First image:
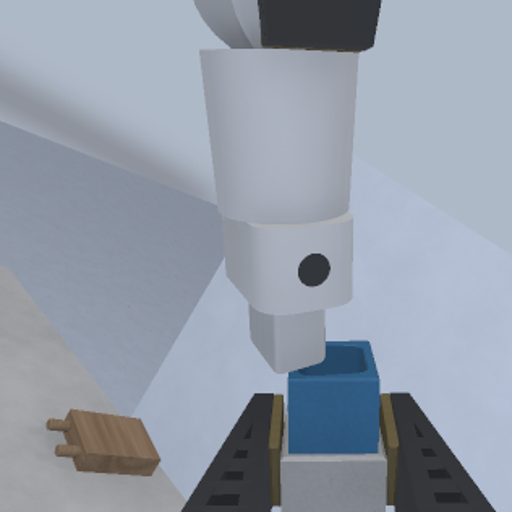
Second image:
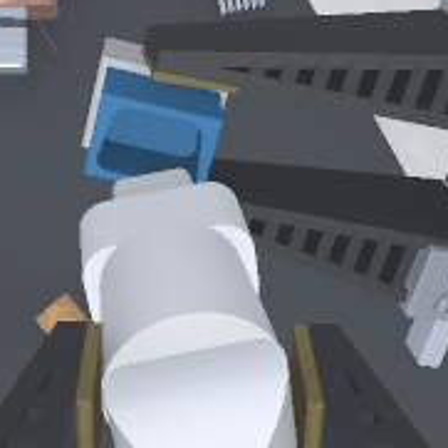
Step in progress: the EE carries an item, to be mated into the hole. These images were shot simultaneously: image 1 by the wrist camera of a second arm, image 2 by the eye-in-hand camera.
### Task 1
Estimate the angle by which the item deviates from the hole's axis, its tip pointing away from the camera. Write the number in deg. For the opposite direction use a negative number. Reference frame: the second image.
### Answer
-2

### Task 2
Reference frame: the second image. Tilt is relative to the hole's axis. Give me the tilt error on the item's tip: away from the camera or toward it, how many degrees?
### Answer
Toward the camera, 2°

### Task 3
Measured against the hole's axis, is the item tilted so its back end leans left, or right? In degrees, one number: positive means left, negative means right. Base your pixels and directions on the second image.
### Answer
-8

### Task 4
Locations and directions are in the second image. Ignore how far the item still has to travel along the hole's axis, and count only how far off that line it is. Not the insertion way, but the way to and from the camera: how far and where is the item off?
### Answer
8.9 mm too far from the camera

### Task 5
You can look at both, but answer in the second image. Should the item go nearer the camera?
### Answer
Yes

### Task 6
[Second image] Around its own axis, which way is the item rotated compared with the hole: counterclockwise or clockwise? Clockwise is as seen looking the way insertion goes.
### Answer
Counterclockwise
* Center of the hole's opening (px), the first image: (332, 357)
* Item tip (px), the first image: (287, 351)
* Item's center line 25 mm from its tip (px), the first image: (284, 225)
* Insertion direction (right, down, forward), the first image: [0.00, 0.97, 0.25]
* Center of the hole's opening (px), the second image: (152, 148)
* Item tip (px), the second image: (154, 197)
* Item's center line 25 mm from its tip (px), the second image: (170, 271)
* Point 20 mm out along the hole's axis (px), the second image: (148, 198)
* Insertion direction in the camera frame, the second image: [0.01, -0.43, 0.90]
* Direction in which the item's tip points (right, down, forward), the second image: [-0.12, -0.46, 0.88]
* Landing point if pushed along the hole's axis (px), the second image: (154, 192)
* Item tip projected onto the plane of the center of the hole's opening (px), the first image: (288, 362)

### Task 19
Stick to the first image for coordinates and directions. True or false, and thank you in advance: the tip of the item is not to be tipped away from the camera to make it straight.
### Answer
True

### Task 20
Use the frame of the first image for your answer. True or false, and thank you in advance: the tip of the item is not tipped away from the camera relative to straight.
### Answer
False

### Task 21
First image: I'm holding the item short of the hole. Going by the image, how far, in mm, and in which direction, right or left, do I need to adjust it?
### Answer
8.7 mm, right

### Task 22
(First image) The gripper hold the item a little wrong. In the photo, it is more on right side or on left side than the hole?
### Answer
Left side
